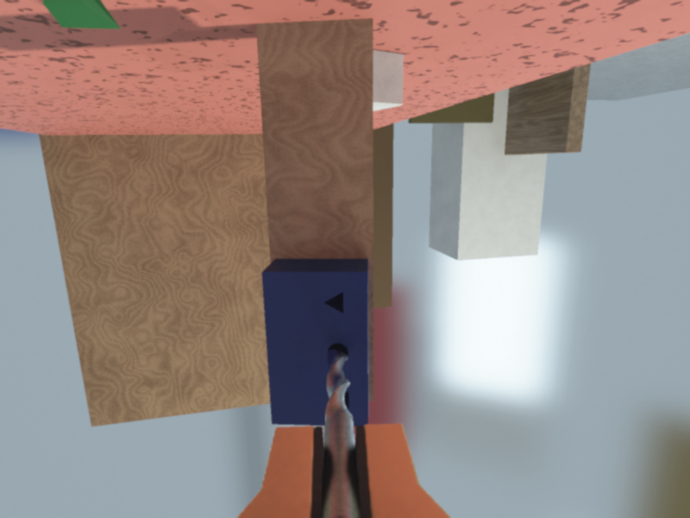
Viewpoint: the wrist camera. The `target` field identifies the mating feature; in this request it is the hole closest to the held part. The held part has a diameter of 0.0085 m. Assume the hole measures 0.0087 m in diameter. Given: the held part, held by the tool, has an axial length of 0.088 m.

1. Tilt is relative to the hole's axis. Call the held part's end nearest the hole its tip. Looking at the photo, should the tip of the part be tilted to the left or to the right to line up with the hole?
To the right.
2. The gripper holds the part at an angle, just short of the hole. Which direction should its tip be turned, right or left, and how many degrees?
Right, 5 degrees
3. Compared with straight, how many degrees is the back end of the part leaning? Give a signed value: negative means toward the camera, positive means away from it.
-3°
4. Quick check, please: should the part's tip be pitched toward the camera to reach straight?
Yes
